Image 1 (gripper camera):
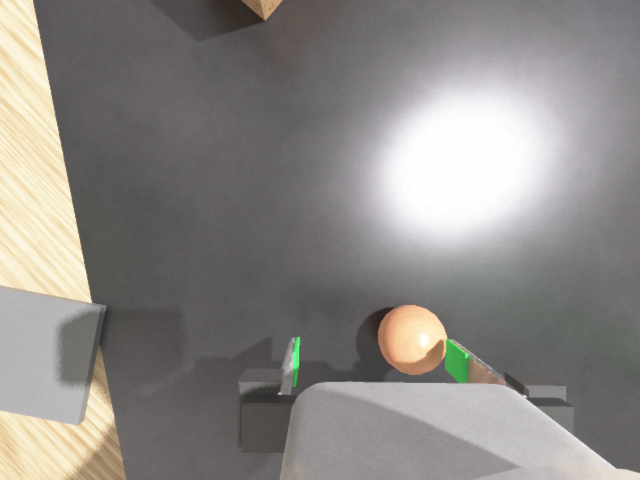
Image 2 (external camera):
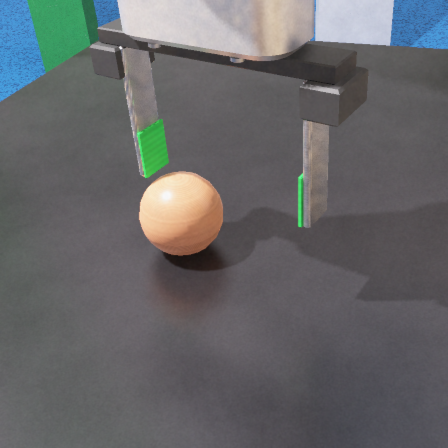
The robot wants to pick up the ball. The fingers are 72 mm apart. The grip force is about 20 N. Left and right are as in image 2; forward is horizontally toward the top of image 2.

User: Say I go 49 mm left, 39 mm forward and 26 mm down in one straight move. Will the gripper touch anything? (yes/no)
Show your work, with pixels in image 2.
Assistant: Path of the gripper's tip: (227, 192) to (128, 199)
Height above the table: 35 mm to 10 mm
After 47 mm, a finger hits the ball at (211, 225).
Answer: yes
